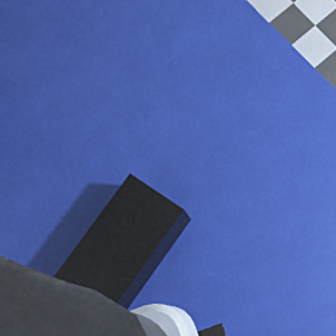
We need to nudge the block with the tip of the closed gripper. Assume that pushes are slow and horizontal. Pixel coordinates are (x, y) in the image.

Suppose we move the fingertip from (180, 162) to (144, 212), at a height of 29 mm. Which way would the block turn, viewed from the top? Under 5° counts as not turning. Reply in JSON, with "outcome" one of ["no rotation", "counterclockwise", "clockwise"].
{"outcome": "no rotation"}

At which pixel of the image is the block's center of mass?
(123, 249)

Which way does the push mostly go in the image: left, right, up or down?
down
